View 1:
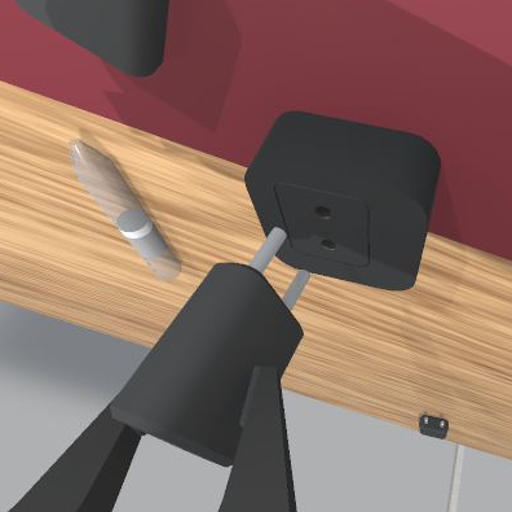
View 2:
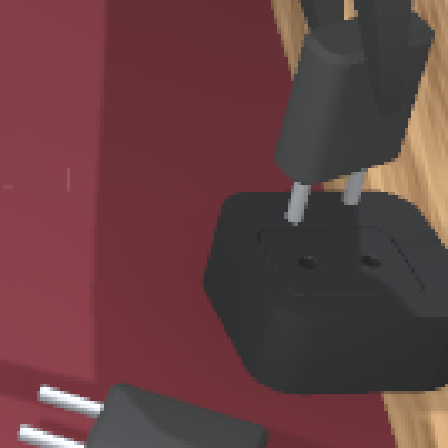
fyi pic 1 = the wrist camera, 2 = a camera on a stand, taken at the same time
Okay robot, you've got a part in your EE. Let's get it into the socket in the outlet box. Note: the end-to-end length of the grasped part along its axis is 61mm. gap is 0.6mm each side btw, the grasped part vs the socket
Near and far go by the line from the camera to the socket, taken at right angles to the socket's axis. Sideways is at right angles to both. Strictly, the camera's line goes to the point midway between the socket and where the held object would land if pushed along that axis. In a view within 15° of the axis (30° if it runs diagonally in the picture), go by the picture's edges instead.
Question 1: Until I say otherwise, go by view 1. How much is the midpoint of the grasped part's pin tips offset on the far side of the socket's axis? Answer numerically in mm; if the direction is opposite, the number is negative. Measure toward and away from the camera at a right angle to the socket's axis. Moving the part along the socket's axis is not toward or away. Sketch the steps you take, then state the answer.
View 1: tip at x=293, y=253, socket at x=326, y=229
View 2: tip at x=321, y=210, socket at x=339, y=261
Let g be the gap along the axis, d the offset away from view 1's camera, and s the offset to the right in view 1
s ≈ -6.9 mm
In view 1 it looks 10.8 mm out along the axis: 0.83 g + 0.56 d + 0.02 s = 10.8
In view 2 it looks -8.4 mm across the axis (right is positive): 0.99 d - 0.16 s = -8.4
Solving: g = 19.7 mm, d = -9.6 mm
Final answer: -9.6
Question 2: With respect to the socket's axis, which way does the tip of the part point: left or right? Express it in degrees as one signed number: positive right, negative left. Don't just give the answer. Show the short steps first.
Tip at x=293, y=253
50 mm back along its center line: x=202, y=401
If it were straight, that would be at x=225, y=410
The difference has a component of 25.0 px left
At about 4.16 px/mm, that's 25.0 / 4.16 = 6.0 mm
Its tail end leans asin(6.0 / 50) = 7° that way, so its tip points right
Final answer: 7
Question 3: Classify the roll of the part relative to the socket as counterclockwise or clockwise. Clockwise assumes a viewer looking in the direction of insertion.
counterclockwise
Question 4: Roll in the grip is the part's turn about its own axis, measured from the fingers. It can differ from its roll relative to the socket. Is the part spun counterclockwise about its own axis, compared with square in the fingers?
yes
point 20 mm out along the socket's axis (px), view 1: x=307, y=275
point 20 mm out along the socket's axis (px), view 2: x=356, y=202
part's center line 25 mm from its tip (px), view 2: x=341, y=139
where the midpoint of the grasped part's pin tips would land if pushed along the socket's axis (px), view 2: x=305, y=268
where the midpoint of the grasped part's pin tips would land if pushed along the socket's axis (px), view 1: x=313, y=206
